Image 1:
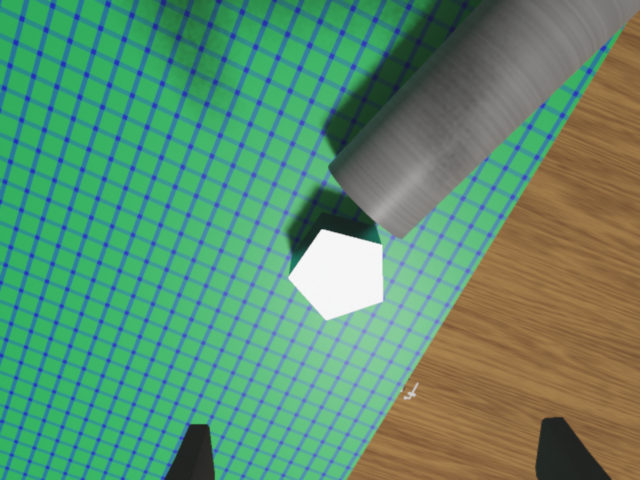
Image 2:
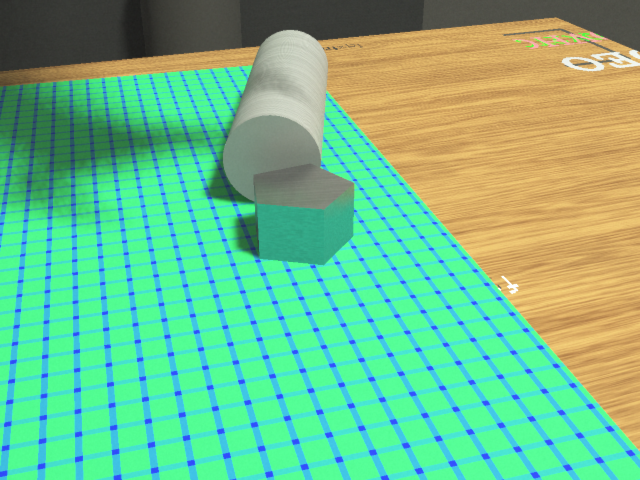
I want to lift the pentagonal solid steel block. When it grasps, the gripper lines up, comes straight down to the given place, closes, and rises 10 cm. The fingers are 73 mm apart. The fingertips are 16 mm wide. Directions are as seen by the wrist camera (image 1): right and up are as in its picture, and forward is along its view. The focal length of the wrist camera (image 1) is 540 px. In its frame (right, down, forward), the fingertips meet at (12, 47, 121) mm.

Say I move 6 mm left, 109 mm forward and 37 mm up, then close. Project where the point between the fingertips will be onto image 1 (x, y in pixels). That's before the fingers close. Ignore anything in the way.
(334, 261)

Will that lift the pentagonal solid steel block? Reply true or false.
true

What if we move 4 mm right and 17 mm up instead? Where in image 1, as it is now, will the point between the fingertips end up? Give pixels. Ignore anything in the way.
(392, 373)

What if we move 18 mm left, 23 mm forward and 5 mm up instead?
(300, 397)

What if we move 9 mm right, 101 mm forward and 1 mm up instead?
(370, 350)

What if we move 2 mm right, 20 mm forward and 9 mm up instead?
(373, 382)
